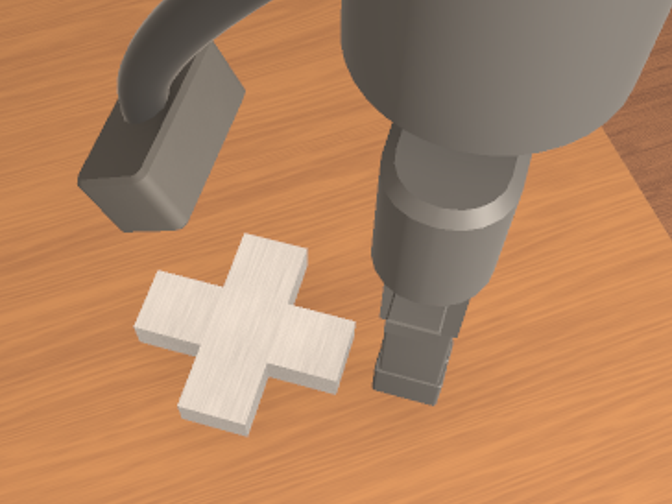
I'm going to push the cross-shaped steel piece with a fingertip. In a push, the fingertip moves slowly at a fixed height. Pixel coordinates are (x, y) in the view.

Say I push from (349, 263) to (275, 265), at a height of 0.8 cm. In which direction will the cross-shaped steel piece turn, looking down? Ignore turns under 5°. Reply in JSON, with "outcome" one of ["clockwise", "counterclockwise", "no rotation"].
{"outcome": "counterclockwise"}
